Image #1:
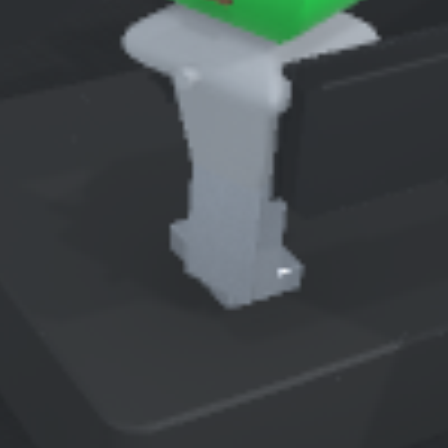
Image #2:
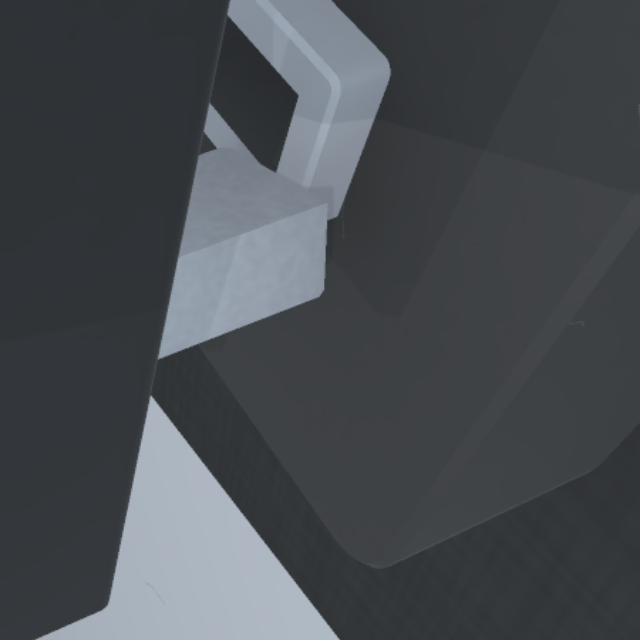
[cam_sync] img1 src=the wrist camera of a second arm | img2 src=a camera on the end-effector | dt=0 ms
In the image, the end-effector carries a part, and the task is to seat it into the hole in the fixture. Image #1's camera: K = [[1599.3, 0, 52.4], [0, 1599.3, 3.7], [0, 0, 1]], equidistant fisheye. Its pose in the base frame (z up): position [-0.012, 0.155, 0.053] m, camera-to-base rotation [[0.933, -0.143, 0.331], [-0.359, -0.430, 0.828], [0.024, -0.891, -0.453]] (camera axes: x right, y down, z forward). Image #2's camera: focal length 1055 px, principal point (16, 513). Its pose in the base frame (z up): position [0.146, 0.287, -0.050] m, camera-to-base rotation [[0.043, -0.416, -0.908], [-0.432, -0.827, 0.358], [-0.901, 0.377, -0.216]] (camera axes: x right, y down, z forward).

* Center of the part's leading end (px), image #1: (230, 279)
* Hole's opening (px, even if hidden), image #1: (236, 243)
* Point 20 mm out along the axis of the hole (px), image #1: (247, 134)
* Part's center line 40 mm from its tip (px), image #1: (251, 45)
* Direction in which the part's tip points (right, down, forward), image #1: [-0.02, 0.89, 0.45]
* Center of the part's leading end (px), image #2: (276, 217)
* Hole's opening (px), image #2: (237, 82)
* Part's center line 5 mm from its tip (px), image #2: (217, 238)
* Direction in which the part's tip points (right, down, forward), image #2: [0.90, -0.37, 0.21]
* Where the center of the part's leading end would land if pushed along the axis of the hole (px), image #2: (279, 216)
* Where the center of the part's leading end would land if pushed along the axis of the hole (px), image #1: (230, 280)

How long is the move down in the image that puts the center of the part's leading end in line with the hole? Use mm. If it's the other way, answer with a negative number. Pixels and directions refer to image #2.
-10

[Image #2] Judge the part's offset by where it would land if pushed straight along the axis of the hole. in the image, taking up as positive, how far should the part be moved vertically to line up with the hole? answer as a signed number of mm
+10 mm

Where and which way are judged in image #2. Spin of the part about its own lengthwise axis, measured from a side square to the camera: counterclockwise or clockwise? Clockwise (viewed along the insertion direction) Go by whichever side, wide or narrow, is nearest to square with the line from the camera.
Clockwise

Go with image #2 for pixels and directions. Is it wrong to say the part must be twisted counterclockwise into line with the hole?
Yes

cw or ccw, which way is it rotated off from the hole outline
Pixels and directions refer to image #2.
ccw

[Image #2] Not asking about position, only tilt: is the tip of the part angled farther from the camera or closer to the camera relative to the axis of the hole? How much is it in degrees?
Closer, 1 deg

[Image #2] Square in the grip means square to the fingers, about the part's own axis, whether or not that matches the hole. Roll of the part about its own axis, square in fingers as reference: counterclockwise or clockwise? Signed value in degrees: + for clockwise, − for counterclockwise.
-22
